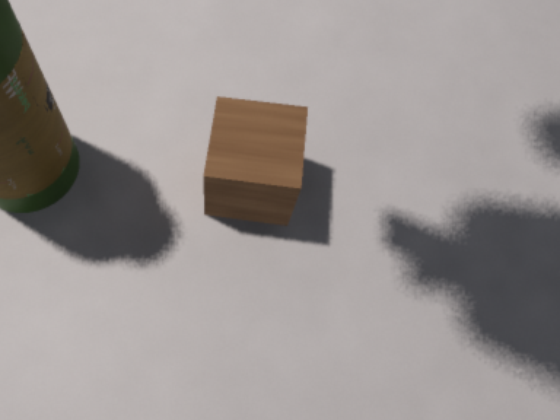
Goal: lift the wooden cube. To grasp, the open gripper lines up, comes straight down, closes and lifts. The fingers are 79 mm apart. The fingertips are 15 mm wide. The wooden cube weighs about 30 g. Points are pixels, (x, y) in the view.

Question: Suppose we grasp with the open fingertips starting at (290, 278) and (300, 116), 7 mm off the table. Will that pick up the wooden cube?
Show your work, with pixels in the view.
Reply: Way in: clear.
The fingers overlap it by 30 mm from their tips.
Width at the pads: 37 mm
Once gripped, the pads press on it head-on.
Weight: about 30 g
Center of mass: (253, 163), 17 mm horizontally from the middle of where it's gripped
The pads can hold that.
Answer: Yes.
